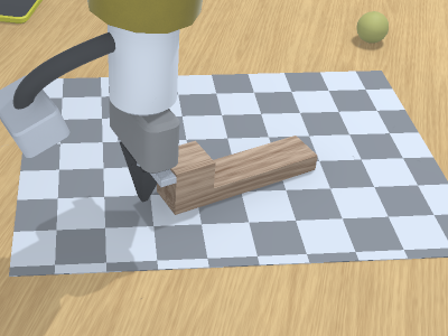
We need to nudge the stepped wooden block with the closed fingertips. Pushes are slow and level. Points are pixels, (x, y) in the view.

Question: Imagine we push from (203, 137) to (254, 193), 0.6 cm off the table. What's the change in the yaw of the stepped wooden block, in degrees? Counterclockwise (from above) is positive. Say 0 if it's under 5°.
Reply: -43
